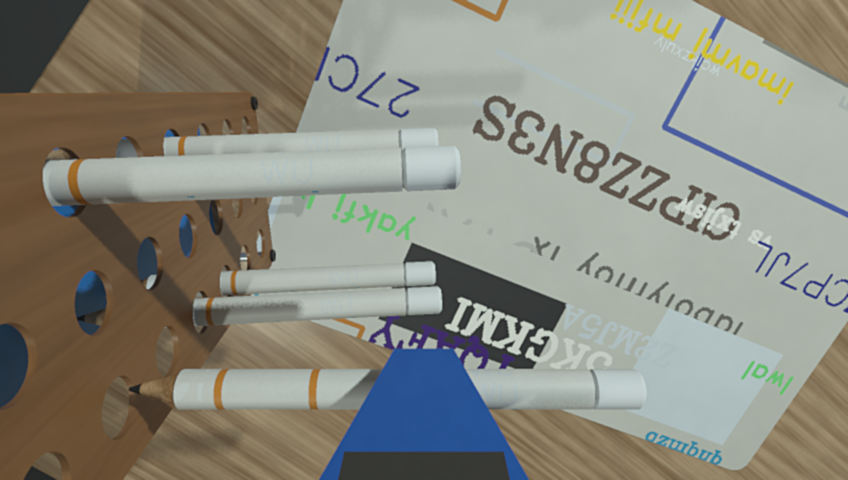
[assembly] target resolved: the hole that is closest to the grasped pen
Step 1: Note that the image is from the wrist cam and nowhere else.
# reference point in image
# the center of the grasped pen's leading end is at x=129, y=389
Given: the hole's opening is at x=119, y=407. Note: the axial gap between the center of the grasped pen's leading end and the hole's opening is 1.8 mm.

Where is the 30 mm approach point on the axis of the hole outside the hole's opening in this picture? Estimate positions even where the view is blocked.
x=244, y=399
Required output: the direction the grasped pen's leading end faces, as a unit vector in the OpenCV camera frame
[-1.00, 0.00, 0.00]
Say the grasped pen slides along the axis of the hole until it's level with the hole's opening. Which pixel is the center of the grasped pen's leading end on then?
x=122, y=389
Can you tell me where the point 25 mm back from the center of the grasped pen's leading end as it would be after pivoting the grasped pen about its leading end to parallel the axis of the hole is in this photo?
x=232, y=383
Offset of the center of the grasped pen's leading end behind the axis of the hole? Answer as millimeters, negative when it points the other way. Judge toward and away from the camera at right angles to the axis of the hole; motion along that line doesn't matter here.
0.2
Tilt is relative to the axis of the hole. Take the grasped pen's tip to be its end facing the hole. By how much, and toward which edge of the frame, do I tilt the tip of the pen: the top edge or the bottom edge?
3° toward the bottom edge
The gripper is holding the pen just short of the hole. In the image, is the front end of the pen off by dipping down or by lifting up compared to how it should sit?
up
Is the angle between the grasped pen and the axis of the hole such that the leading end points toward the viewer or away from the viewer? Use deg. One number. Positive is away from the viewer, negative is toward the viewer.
2
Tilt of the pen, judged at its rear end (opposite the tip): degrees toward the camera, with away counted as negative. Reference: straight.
2°
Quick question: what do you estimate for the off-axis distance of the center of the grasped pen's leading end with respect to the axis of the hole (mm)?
4.1 mm
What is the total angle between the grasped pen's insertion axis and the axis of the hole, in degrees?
4°
